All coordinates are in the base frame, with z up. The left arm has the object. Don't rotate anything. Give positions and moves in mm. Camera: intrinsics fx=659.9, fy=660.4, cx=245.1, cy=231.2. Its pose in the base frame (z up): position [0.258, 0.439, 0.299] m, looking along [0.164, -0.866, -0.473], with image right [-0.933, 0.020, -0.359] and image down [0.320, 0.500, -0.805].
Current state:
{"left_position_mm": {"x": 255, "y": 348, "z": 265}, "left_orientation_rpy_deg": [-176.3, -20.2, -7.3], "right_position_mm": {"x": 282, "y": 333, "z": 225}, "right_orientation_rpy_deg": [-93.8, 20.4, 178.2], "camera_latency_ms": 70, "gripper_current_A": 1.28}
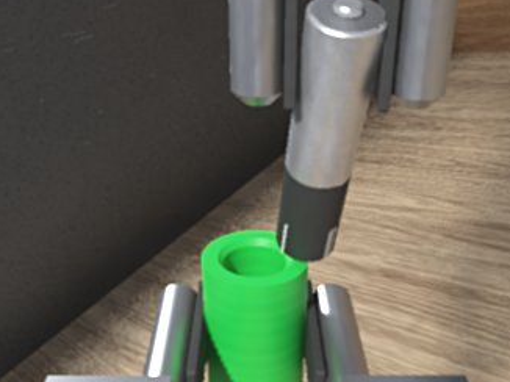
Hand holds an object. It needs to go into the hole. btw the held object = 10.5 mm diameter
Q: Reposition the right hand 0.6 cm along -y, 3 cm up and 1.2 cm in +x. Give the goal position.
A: {"x": 294, "y": 327, "z": 255}
